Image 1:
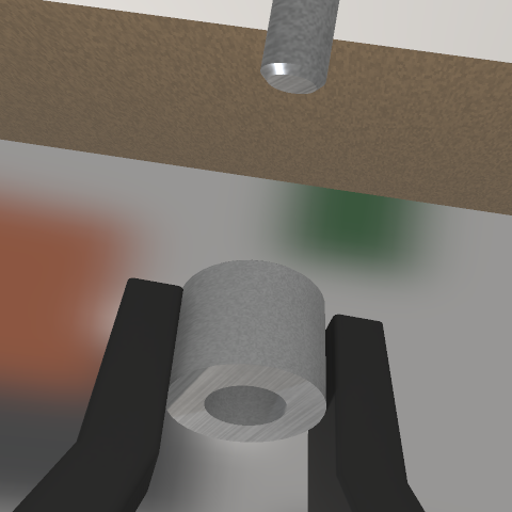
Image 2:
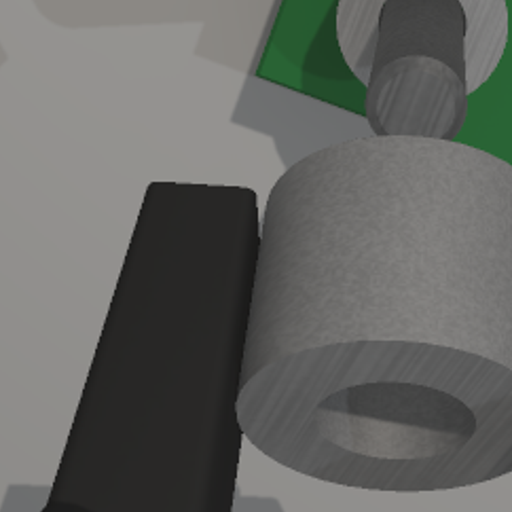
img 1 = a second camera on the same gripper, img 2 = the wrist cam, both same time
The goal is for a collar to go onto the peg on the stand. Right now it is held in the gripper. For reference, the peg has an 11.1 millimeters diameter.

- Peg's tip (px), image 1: (291, 84)
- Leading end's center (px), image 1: (252, 305)
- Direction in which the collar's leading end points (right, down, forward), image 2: [0.01, -0.77, 0.64]
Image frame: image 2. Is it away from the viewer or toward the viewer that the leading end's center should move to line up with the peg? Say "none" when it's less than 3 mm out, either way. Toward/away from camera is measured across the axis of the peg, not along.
none
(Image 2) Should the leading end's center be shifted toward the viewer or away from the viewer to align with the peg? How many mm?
Away, 0.7 mm
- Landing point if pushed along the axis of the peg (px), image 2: (417, 102)
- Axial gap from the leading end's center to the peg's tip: 37.3 mm
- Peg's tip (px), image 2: (416, 108)
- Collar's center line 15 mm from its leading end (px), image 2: (397, 383)
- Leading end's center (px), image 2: (409, 222)
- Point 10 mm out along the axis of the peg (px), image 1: (281, 142)
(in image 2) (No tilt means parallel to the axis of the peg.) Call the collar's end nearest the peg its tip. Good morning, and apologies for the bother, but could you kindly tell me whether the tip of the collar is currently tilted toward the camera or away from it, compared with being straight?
Toward
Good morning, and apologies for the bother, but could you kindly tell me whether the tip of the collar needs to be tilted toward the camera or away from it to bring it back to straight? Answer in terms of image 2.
Away
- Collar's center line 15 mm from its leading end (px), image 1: (246, 387)
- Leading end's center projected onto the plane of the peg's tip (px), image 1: (290, 85)
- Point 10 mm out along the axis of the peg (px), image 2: (414, 135)
